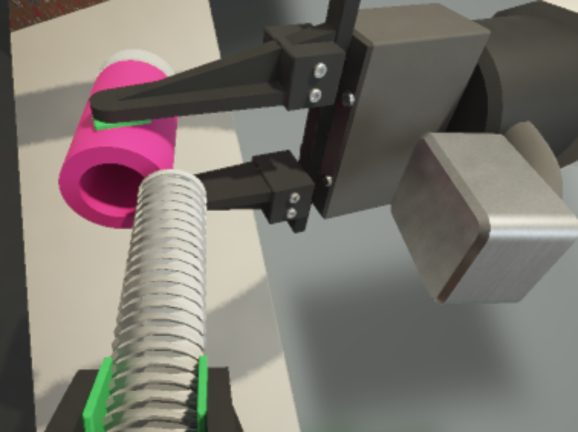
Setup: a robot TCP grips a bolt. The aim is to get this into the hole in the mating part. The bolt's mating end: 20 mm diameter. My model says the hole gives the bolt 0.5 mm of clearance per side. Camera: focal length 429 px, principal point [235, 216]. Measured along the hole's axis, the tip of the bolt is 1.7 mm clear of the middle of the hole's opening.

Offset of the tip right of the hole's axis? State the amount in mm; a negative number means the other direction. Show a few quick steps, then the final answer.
Tip at [172, 193], hole at [115, 191]
Gap along the axis ≈ 1.7 mm
Pushed straight in, it lands at [173, 189]
Its miss has a component of 56.5 px right
Scale that way ≈ 3.46 px/mm
Offset = 56.5 / 3.46 = 16.3 mm
=> 16.3
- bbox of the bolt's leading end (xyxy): [141, 169, 203, 215]
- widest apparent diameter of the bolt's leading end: 62 px
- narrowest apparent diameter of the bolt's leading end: 46 px
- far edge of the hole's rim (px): [113, 216]
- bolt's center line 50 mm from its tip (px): [159, 351]
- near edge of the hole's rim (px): [118, 163]
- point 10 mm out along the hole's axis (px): [110, 215]
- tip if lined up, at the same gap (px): [114, 195]
